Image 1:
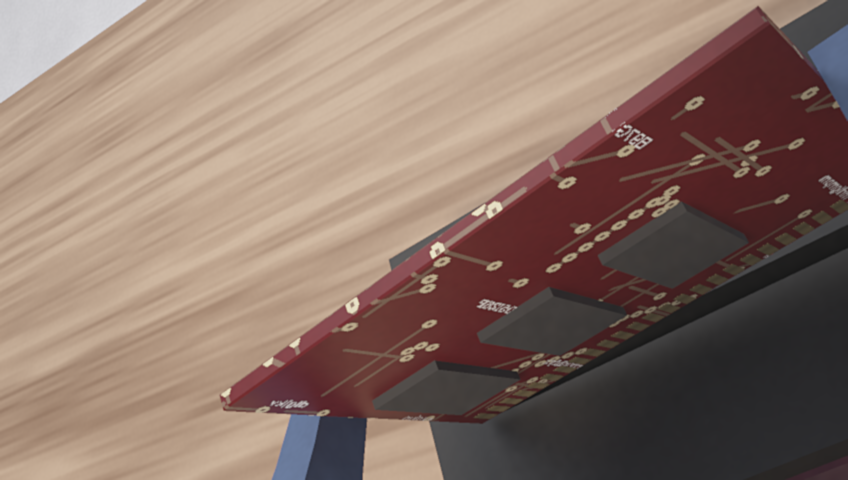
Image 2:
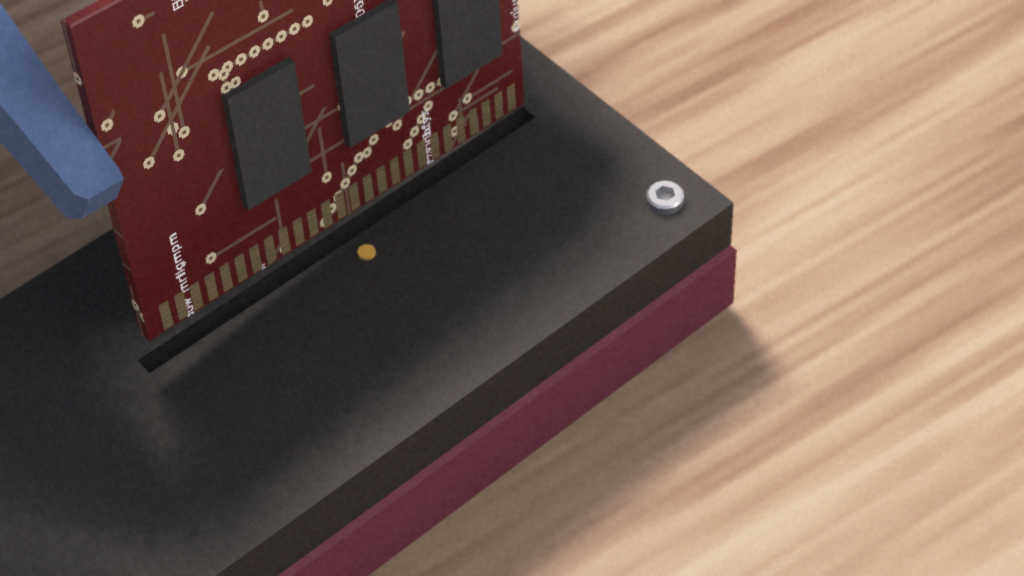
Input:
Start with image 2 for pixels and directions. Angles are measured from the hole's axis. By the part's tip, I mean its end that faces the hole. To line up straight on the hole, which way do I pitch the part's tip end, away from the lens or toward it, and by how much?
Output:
Away from the lens, 7°
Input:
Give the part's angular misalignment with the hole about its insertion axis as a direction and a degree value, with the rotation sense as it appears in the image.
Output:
anticlockwise 3 deg
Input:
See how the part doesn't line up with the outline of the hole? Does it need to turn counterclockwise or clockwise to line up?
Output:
clockwise
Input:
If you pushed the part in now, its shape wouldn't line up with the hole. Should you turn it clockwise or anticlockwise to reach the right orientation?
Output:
Turn it clockwise.
